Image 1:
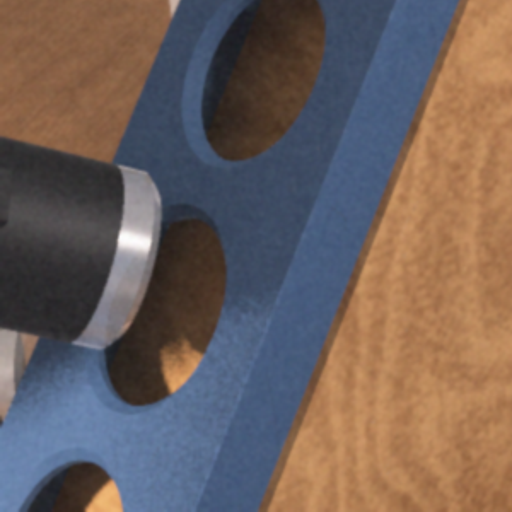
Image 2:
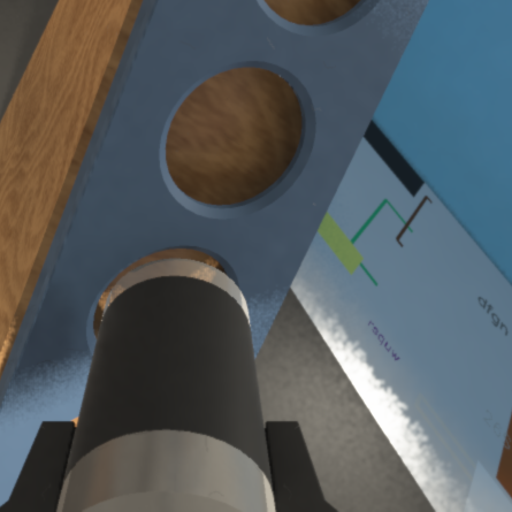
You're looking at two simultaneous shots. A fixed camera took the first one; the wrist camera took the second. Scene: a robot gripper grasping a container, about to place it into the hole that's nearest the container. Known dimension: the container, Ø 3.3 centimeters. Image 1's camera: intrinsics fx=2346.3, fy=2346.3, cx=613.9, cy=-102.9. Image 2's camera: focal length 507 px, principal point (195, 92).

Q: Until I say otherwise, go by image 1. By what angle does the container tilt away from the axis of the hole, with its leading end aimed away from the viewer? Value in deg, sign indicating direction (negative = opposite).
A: -19.1
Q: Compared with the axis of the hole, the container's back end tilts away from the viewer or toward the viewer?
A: Away
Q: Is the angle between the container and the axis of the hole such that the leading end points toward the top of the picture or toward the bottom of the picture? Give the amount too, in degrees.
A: 6.0° up
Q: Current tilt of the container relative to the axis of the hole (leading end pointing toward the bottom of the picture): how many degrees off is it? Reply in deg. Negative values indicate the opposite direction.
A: -6.0
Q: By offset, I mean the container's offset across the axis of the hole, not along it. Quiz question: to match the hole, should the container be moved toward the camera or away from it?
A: Toward it
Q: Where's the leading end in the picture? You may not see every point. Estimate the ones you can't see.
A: (130, 262)
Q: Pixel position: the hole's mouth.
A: (153, 307)
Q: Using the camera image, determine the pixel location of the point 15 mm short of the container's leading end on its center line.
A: (52, 244)
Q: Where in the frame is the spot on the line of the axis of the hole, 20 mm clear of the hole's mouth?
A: (67, 278)
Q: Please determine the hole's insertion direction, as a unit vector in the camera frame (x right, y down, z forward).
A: [0.64, 0.38, 0.67]
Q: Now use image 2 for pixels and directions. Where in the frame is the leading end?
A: (176, 312)
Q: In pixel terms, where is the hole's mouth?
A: (166, 314)
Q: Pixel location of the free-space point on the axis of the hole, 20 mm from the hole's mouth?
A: (194, 380)
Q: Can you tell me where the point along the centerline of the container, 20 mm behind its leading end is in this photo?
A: (172, 387)
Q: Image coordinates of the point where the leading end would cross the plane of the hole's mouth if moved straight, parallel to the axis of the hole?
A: (167, 292)
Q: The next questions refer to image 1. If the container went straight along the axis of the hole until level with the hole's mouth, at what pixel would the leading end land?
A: (160, 272)
